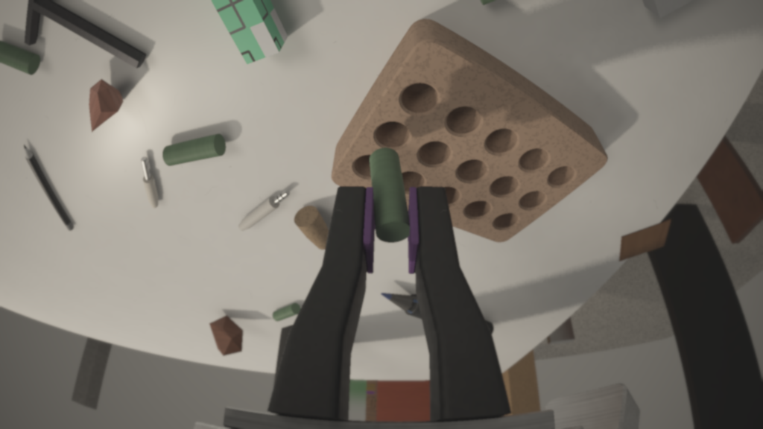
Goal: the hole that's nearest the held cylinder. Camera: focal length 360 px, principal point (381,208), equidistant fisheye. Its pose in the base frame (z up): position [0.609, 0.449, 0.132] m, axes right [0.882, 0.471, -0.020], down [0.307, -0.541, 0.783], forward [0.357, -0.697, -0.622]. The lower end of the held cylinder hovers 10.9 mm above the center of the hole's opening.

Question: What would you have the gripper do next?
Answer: Tilt the held cylinder's tail end 6° left, pivoting on its tip. Move the held cylinder 3.1 mm right and 2.3 mm towards the camera. Then guide it straight in.
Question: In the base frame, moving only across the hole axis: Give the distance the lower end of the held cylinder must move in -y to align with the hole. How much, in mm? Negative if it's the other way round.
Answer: -3.5
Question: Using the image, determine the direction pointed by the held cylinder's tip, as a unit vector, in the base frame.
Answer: [-0.07, -0.07, -0.99]
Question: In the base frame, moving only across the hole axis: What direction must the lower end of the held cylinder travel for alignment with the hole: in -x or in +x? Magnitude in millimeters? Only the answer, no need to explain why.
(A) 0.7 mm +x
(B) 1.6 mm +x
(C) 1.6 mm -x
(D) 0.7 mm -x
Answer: B
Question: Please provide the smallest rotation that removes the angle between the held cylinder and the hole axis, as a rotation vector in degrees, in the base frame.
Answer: [4, -4, 0]
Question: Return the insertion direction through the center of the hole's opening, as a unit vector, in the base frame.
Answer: [0.00, 0.00, -1.00]
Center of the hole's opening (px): (392,136)
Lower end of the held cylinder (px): (384,158)
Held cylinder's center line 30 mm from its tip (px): (391,219)
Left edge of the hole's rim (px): (375,136)
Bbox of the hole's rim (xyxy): [375, 122, 409, 148]
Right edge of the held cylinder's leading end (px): (399,158)
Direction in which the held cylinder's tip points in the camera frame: [-0.08, -0.76, 0.64]
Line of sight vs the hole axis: 40°
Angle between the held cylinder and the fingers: 7°
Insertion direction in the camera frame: [0.02, -0.78, 0.62]
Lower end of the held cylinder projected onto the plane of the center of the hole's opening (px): (384,140)
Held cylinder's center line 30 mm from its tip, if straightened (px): (383,221)
